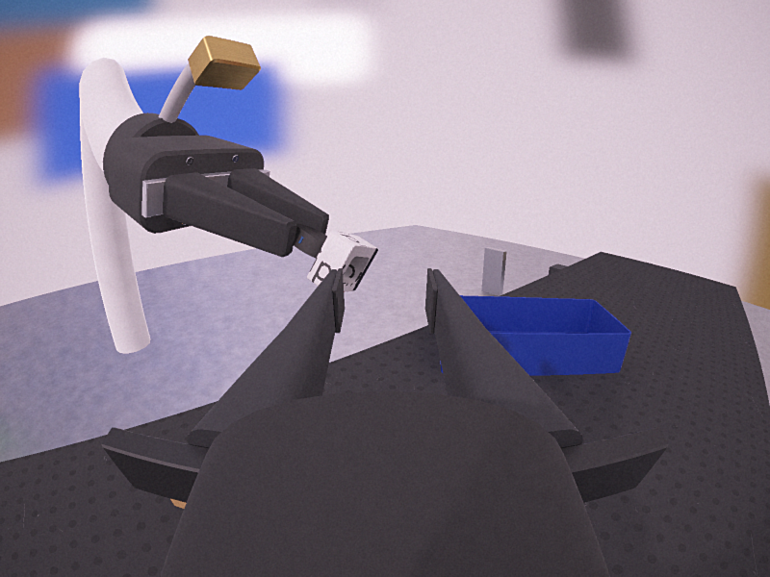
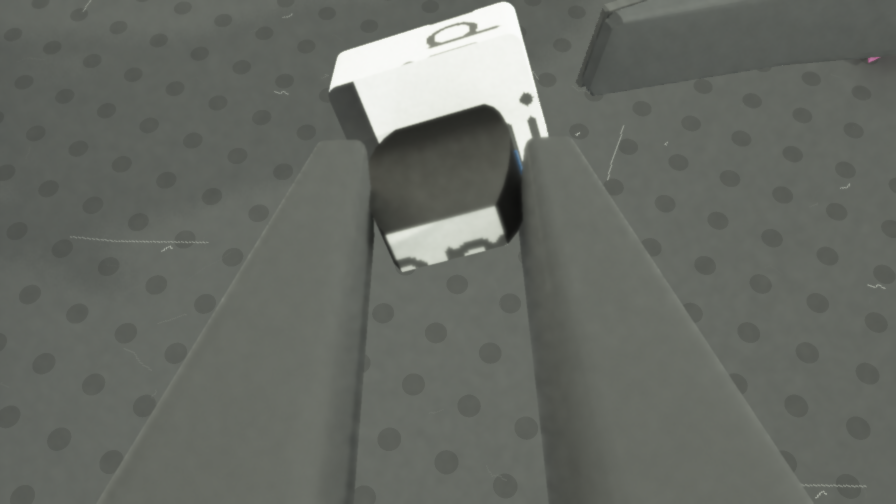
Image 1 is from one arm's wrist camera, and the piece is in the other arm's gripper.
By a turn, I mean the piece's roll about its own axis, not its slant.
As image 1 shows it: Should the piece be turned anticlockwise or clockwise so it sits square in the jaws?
Anticlockwise

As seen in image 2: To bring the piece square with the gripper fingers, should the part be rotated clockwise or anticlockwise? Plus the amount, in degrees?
Clockwise, 17°

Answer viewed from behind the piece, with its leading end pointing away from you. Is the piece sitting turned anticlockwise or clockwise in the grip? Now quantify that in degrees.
Anticlockwise, 17°
